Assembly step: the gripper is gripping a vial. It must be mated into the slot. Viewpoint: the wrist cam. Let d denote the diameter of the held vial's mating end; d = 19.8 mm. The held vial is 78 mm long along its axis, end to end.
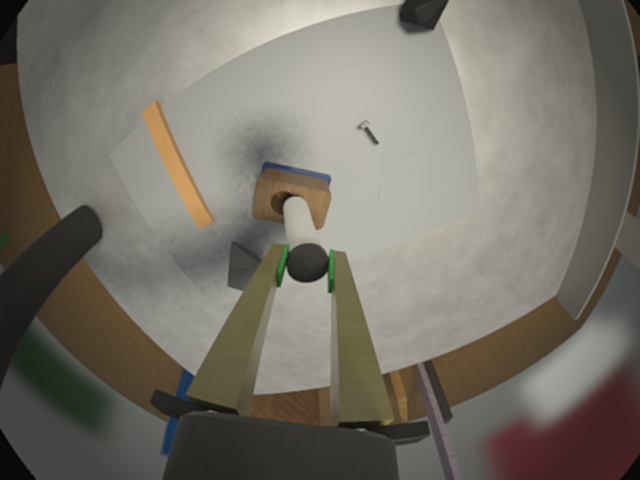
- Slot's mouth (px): (283, 203)
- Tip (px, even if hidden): (295, 207)
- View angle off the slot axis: 23°
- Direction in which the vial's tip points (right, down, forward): [-0.21, -0.51, 0.84]
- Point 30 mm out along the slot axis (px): (280, 217)
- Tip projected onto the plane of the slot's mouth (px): (296, 199)
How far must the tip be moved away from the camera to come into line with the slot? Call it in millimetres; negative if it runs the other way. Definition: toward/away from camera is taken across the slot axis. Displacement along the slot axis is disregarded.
5.4
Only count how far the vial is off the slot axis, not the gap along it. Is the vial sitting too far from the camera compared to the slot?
No
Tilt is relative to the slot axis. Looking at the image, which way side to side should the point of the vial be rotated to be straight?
Right
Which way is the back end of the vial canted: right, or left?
It's canted right.
